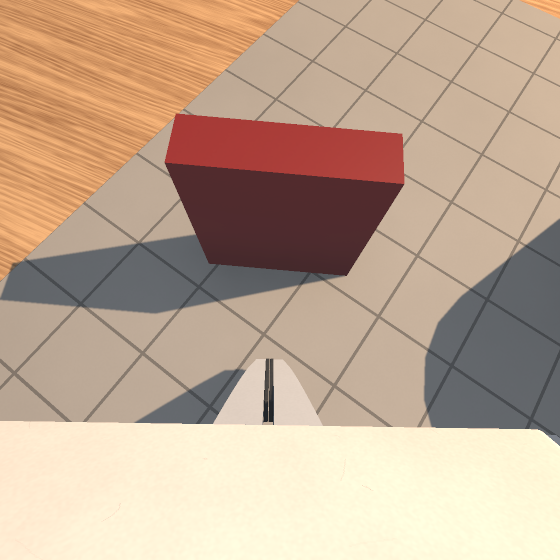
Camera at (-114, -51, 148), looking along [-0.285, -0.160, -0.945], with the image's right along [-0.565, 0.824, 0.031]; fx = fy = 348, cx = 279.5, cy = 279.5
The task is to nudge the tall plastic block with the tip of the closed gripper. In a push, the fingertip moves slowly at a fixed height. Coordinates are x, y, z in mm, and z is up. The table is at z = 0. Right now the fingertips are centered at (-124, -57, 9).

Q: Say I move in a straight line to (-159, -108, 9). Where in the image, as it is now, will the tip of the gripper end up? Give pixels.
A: (221, 232)

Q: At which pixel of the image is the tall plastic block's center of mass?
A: (282, 214)

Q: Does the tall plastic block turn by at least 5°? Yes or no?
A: Yes

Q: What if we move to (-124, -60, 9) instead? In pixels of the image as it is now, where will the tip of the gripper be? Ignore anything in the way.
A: (265, 364)

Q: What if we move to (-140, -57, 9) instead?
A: (293, 332)

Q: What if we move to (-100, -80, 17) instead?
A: (179, 383)

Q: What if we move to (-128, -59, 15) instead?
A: (273, 355)
